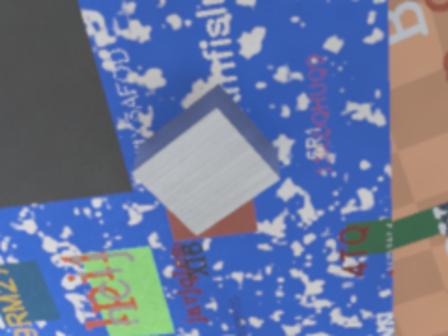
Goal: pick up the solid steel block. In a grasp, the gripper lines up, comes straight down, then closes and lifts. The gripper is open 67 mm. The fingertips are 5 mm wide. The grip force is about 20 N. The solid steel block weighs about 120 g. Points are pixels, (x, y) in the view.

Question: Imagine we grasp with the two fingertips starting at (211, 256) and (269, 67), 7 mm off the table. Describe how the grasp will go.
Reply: It slips out as the fingers close.
